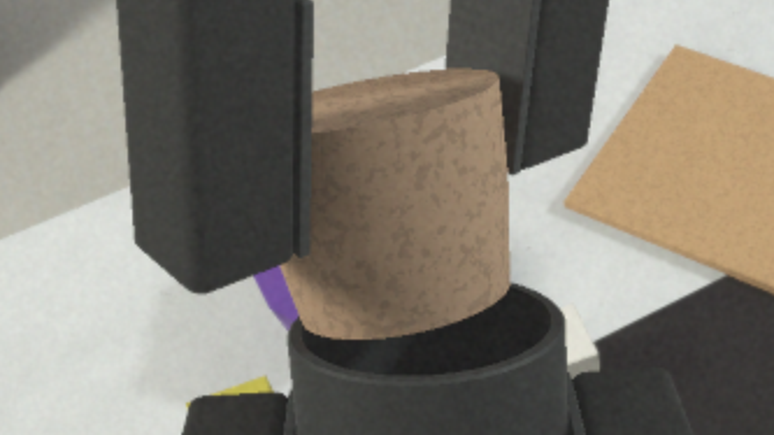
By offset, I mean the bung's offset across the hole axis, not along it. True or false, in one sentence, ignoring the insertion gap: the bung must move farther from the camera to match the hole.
False, it must not move farther from the camera.
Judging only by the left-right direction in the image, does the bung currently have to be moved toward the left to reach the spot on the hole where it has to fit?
No
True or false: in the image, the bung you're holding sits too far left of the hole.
True
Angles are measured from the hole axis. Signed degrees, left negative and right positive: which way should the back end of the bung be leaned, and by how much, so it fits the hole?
+7.0°
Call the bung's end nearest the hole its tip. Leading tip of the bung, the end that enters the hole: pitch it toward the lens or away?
Away
